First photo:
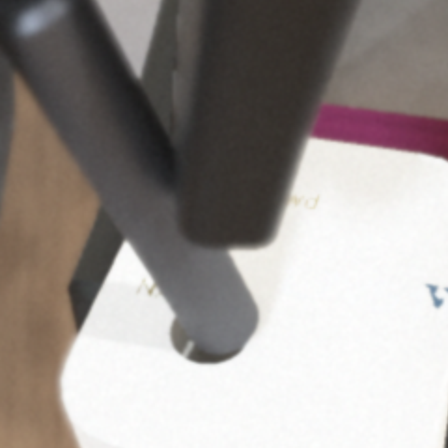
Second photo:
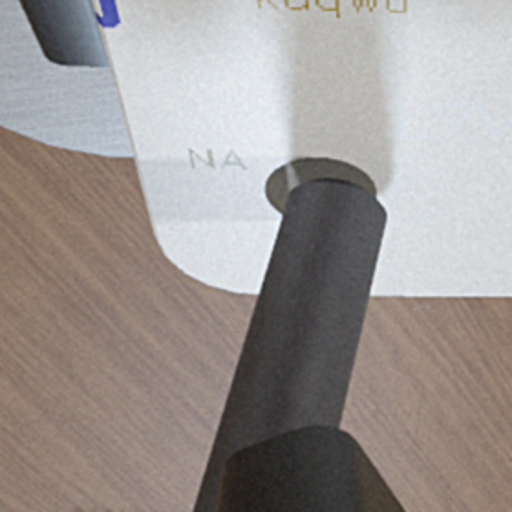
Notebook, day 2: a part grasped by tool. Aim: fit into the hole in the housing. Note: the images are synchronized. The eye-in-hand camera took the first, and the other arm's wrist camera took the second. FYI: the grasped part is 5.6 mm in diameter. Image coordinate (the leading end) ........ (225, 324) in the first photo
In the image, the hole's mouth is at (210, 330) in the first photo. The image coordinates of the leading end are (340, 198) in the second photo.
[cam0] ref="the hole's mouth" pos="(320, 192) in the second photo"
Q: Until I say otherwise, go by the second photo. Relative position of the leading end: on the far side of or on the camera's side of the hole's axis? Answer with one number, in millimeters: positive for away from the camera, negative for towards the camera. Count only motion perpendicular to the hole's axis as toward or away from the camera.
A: -0.5
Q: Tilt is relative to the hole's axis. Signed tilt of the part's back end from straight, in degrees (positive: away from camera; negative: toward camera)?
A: +9.7°
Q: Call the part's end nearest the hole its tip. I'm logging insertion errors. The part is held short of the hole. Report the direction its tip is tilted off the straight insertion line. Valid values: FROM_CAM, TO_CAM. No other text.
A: TO_CAM
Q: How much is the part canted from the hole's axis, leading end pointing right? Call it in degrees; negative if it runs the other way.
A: 8.7
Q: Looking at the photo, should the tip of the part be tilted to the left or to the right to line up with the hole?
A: To the left.
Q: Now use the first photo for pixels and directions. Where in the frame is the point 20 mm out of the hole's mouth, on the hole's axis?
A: (177, 137)
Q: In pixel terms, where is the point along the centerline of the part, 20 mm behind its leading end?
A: (128, 160)
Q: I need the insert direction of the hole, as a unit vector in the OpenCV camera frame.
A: [0.14, 0.68, 0.72]
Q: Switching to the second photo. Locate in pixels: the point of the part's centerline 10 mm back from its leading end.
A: (293, 375)
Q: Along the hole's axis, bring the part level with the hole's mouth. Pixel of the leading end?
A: (341, 189)
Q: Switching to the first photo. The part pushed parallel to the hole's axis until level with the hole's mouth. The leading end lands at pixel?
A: (226, 329)
